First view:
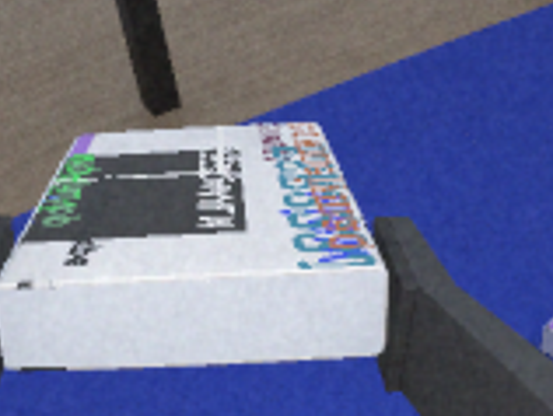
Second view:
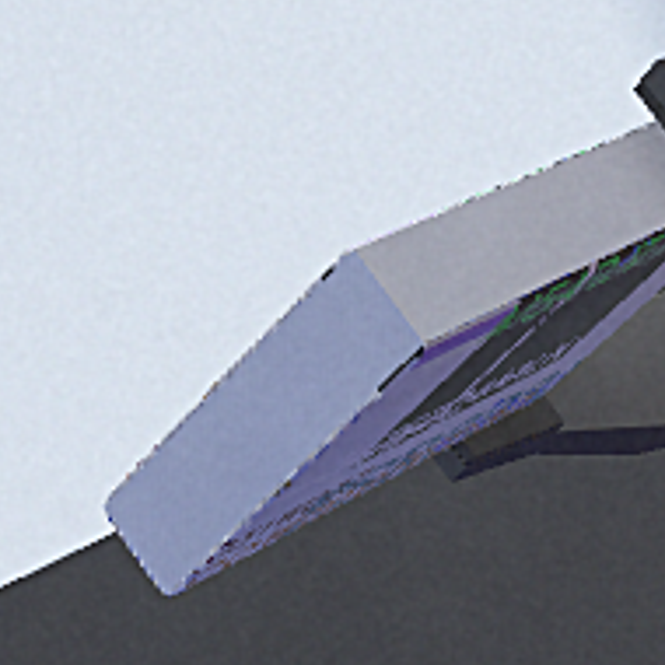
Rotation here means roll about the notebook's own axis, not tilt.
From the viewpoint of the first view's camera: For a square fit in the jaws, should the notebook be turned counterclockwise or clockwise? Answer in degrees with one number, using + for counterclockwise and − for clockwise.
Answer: -4
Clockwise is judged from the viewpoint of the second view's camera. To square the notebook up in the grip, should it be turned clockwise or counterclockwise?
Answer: Counterclockwise
